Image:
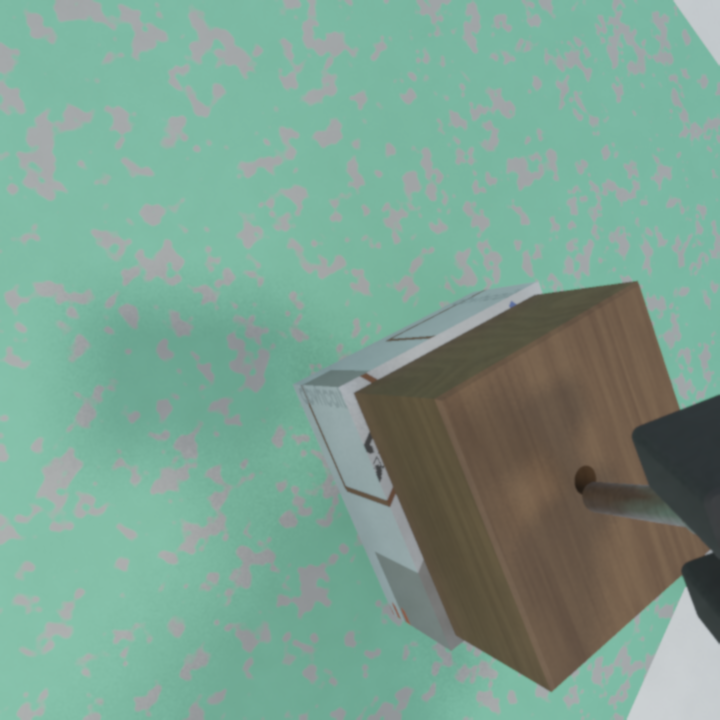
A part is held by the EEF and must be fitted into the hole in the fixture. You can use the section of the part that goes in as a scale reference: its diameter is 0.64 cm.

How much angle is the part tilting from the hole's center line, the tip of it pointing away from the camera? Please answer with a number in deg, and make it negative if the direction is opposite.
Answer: 22
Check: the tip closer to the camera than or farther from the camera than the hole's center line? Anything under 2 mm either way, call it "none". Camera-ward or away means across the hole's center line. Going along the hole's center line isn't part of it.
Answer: closer
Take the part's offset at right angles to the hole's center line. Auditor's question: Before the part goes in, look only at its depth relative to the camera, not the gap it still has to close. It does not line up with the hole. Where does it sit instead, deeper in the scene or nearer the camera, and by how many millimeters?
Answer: Nearer the camera, 3.2 mm
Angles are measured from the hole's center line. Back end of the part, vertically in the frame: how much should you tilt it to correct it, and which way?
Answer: 3°, down
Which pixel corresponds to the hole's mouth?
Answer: [585, 480]
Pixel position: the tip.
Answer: [596, 497]
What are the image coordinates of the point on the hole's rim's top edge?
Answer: [587, 465]
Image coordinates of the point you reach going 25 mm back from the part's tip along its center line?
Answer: [659, 504]
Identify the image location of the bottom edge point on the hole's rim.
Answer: [582, 495]
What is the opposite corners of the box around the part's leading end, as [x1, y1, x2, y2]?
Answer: [582, 481, 610, 512]
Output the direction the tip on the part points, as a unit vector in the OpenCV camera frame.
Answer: [-0.12, 0.14, 0.98]
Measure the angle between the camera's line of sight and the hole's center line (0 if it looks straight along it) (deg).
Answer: 46 degrees
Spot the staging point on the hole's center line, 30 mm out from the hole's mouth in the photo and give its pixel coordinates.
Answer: [705, 503]
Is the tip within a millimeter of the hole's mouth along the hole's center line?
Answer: no
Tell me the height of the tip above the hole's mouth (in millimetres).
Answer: 7.0 mm
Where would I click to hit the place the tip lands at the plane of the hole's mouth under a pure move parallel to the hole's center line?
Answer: [572, 491]
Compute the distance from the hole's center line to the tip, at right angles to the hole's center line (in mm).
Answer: 4.4 mm
